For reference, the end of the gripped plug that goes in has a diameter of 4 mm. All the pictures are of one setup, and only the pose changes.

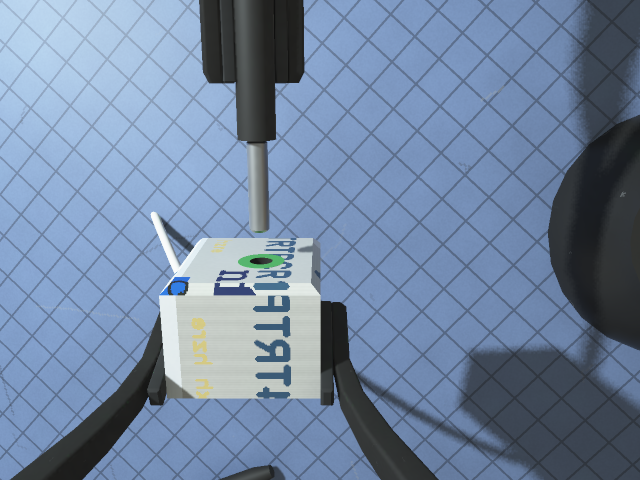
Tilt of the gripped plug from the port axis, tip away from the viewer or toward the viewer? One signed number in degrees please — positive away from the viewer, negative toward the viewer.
0.0
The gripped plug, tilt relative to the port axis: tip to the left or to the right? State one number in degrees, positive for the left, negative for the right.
0.0
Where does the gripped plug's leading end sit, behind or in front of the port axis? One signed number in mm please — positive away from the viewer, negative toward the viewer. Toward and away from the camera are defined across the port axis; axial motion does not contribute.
+1.3

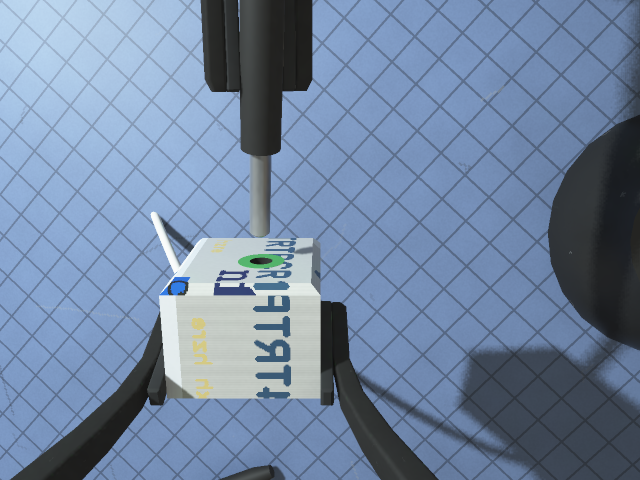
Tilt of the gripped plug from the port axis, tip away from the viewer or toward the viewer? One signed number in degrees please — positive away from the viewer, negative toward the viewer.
+15.0
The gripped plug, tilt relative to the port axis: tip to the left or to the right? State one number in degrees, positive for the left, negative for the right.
+2.0
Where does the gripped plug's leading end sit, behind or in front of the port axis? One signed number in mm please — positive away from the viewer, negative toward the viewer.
+1.1
